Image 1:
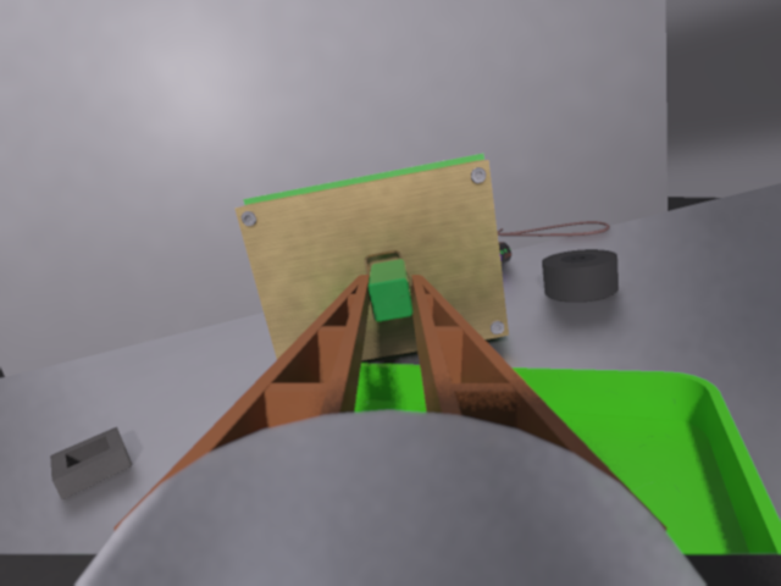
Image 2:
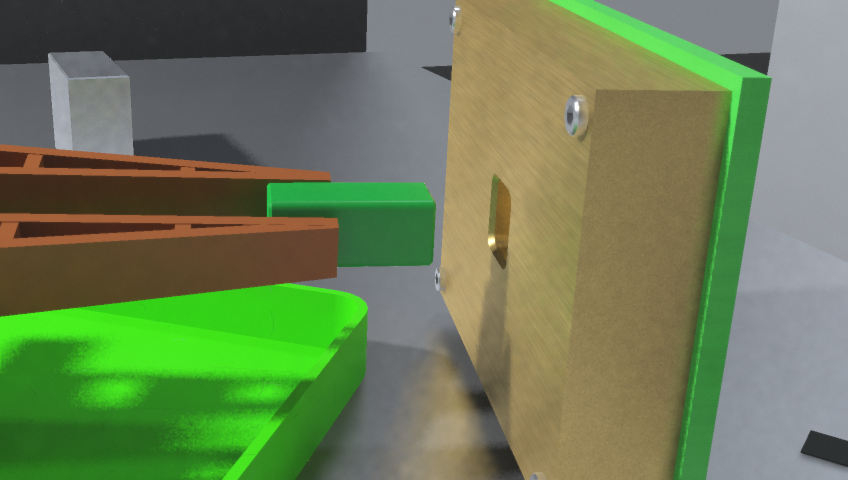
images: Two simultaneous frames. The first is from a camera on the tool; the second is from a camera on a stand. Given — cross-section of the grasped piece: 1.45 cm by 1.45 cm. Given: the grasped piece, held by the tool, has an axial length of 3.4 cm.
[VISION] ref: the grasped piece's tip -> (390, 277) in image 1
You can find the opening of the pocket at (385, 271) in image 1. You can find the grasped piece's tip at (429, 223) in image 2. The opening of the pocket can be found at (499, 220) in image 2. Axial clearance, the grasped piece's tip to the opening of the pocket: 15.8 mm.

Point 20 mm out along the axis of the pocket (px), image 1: (384, 282)
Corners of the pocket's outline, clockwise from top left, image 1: (365, 257), (398, 251), (404, 284), (372, 289)
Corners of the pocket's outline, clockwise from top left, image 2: (493, 176), (510, 198), (504, 267), (488, 241)
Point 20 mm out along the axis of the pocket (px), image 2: (407, 221)
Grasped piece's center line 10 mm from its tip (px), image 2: (382, 223)
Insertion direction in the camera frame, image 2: [0.99, -0.01, 0.17]
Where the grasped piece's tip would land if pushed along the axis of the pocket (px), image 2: (502, 222)
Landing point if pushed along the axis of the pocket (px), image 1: (390, 269)

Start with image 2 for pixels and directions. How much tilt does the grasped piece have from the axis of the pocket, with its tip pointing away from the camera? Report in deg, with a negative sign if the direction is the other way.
0

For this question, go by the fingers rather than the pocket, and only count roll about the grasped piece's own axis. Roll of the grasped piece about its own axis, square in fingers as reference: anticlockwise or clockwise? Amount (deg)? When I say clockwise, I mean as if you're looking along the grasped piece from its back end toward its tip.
10 degrees anticlockwise

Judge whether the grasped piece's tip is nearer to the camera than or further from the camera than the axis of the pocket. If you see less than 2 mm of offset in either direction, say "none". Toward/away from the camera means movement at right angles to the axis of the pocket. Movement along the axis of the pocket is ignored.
Nearer

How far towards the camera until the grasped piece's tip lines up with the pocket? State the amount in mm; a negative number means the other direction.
-3

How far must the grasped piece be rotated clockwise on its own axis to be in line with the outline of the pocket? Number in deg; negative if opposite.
0

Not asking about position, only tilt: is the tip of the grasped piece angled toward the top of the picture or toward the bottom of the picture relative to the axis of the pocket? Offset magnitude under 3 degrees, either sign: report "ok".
ok
